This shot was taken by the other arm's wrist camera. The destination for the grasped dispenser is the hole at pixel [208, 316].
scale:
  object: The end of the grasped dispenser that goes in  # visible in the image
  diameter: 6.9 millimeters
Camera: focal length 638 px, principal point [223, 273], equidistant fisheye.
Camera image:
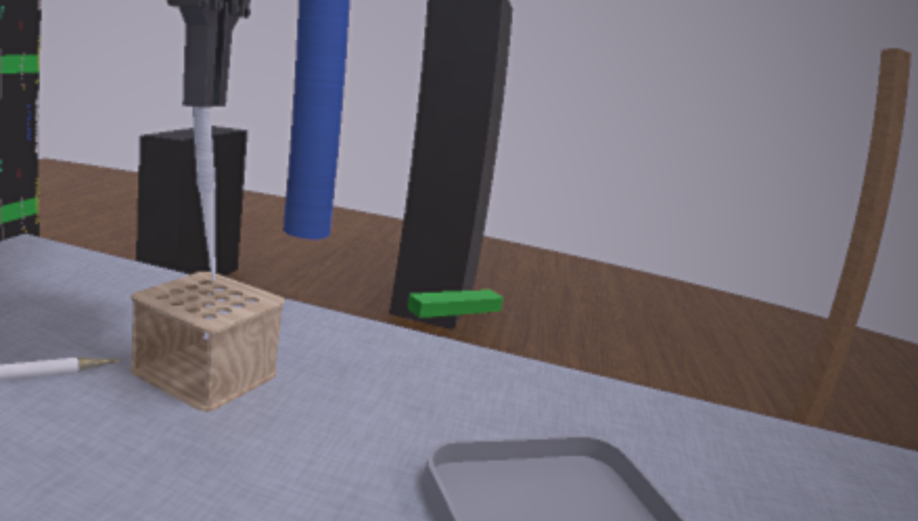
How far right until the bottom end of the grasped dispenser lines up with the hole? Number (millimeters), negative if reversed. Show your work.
Tip at [213, 280], hole at [208, 316]
Gap along the axis ≈ 19.1 mm
Pushed straight in, it lands at [211, 313]
Its miss has a component of 2.9 px right
Scale that way ≈ 1.87 px/mm
Offset = 2.9 / 1.87 = 1.6 mm
Answer: -1.6
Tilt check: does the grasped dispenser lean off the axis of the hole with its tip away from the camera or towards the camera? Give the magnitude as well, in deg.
towards, 5 degrees
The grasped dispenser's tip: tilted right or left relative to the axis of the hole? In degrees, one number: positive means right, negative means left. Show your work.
Tip at [213, 280]
50 mm back along its center line: [206, 185]
If it were straight, that would be at [219, 186]
The difference has a component of 13.2 px left
At about 1.97 px/mm, that's 13.2 / 1.97 = 6.7 mm
Its top leans asin(6.7 / 50) = 8° that way, so its tip points right
Answer: 8
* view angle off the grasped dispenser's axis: 75 degrees
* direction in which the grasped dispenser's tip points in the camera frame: [0.07, 0.97, 0.25]
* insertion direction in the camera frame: [-0.06, 0.94, 0.33]
